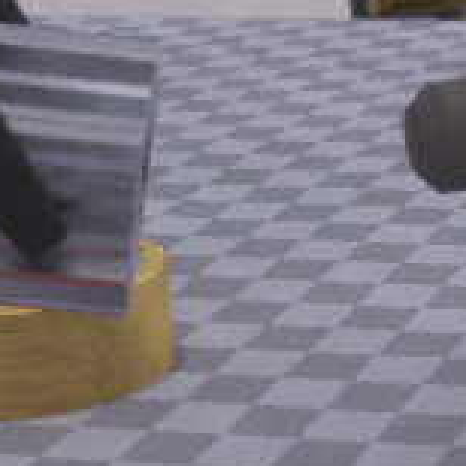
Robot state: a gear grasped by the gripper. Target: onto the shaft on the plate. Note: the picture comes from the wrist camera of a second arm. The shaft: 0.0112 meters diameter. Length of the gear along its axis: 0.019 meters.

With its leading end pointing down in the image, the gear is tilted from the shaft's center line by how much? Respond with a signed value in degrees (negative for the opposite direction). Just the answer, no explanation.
14
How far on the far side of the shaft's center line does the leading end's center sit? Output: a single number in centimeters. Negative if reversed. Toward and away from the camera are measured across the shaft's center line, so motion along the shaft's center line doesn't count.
0.00
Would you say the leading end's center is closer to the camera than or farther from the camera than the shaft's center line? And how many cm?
0.00 cm
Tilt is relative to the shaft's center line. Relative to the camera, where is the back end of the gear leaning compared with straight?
Away from the camera
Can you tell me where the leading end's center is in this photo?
[144, 178]
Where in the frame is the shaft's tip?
[414, 140]
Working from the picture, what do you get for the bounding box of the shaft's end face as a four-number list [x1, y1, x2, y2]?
[403, 104, 426, 176]
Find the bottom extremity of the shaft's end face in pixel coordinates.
[419, 176]
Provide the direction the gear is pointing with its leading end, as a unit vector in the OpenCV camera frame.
[0.97, 0.12, 0.19]
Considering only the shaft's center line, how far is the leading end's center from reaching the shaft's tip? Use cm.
2.64 cm
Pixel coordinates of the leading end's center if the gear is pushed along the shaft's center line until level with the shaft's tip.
[414, 141]
